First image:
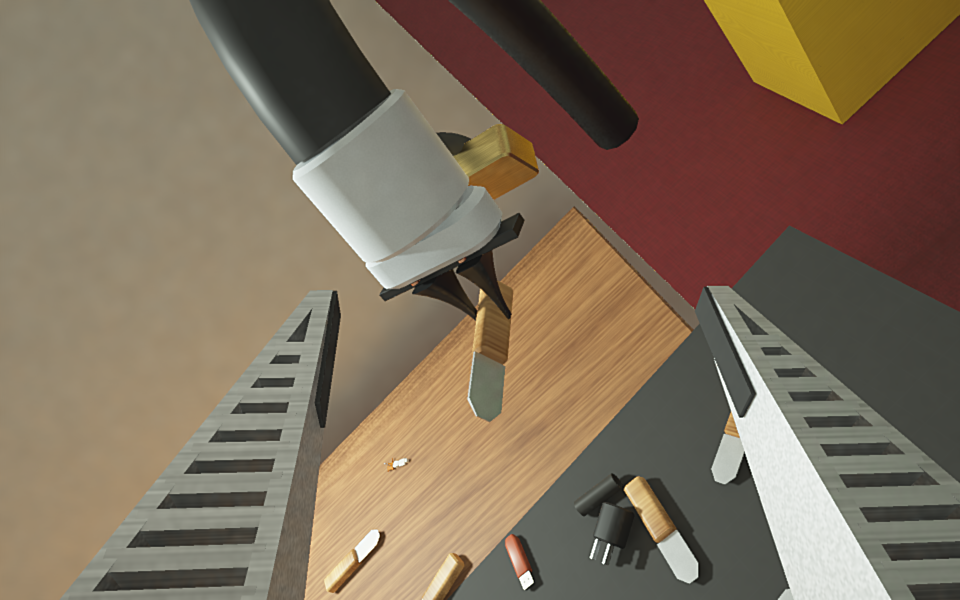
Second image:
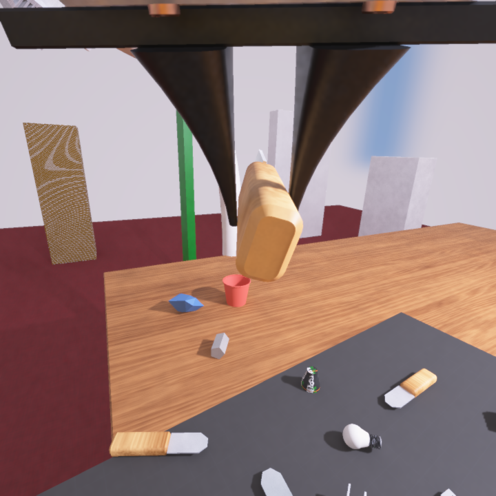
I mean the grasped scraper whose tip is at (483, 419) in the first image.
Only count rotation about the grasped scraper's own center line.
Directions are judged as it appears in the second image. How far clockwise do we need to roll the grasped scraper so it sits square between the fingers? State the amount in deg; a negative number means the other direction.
-17

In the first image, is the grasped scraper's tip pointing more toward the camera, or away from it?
Toward

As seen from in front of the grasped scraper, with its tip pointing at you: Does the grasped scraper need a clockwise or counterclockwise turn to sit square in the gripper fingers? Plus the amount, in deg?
17° clockwise

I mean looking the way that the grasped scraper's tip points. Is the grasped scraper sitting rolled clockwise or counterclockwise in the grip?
Clockwise

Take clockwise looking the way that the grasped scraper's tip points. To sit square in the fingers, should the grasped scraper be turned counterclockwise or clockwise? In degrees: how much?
17° counterclockwise

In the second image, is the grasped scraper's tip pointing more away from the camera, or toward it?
Away
